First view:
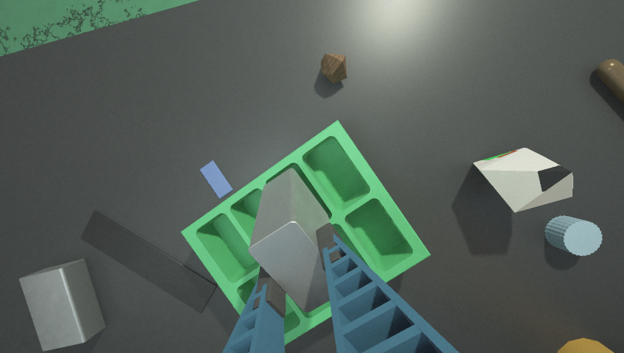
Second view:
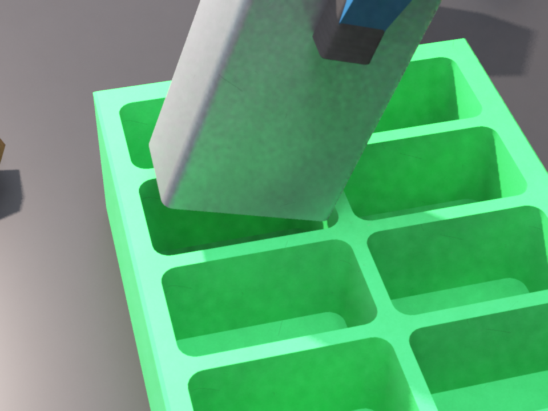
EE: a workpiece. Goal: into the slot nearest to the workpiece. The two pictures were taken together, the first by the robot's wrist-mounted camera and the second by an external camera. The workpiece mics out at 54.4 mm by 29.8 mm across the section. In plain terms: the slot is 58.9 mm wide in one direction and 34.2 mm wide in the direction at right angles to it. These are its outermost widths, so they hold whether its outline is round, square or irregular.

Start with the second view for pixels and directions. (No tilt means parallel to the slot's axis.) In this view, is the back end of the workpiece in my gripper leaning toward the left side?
No
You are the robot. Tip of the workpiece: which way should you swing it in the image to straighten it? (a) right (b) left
a
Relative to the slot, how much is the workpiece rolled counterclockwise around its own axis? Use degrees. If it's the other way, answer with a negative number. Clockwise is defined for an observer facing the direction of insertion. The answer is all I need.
-1.3
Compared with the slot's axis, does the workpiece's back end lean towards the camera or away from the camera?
Away
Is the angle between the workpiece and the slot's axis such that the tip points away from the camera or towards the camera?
Towards
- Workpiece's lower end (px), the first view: [296, 202]
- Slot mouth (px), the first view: [298, 199]
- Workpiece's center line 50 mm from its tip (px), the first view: [298, 234]
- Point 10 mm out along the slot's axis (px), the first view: [296, 201]
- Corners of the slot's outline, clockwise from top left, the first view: [263, 182], [295, 160], [334, 216], [301, 238]
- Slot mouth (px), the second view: [237, 203]
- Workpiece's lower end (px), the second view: [239, 181]
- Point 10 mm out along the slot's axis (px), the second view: [237, 180]
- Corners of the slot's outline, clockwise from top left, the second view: [135, 181], [312, 152], [342, 225], [155, 258]
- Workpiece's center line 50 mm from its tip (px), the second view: [294, 54]
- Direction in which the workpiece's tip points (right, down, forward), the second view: [-0.33, 0.70, 0.63]
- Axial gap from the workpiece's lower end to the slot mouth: 10.0 mm
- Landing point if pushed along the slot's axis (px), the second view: [239, 204]
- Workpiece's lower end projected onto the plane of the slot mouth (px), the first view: [298, 200]
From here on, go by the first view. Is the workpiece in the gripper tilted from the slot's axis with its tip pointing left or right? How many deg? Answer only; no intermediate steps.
Left, 9.1°
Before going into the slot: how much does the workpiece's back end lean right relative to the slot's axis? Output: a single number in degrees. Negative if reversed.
9.1
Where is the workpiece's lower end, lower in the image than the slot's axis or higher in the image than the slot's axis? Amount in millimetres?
Lower, 0.6 mm
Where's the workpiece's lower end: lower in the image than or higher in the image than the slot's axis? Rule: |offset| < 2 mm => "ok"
ok
